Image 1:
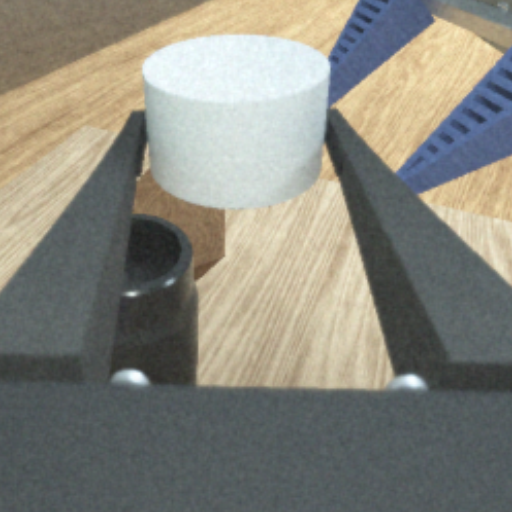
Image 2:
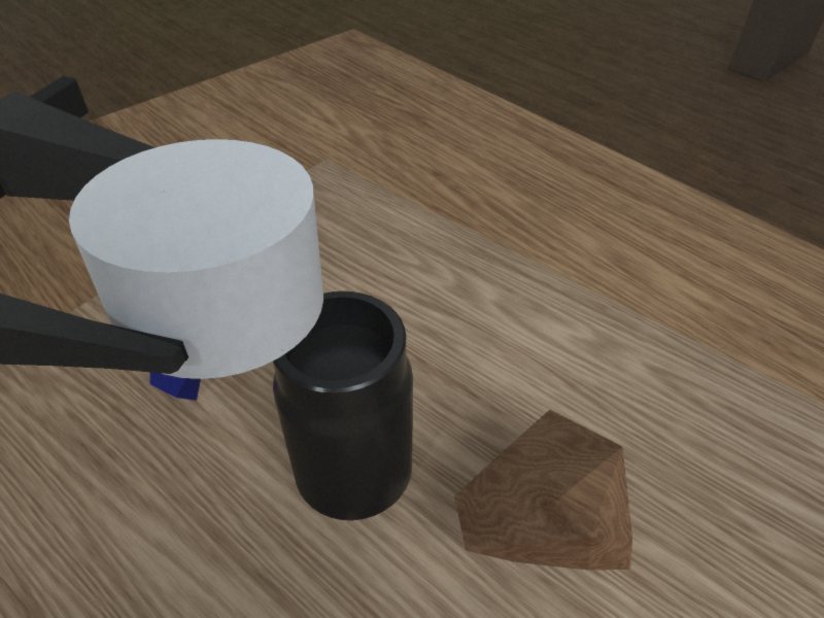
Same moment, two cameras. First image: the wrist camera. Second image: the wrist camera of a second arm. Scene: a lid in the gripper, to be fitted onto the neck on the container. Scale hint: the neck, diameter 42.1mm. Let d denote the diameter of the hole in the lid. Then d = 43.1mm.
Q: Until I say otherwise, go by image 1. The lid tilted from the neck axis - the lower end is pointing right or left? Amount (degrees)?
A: right, 2 degrees
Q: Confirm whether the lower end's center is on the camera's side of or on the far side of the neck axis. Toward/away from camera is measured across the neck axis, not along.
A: camera's side
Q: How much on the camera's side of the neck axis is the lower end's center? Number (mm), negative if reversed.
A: 14.0
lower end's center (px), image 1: [234, 161]
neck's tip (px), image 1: [129, 249]
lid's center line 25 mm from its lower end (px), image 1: [234, 77]
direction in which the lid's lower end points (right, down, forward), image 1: [0.05, 0.88, 0.48]
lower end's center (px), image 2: [222, 302]
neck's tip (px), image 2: [338, 336]
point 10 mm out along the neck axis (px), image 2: [335, 313]
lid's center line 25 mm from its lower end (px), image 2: [199, 211]
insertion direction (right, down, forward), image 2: [0.00, 0.70, 0.72]
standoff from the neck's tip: 42.3 mm
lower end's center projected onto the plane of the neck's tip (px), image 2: [254, 409]
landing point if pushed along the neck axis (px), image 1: [228, 277]
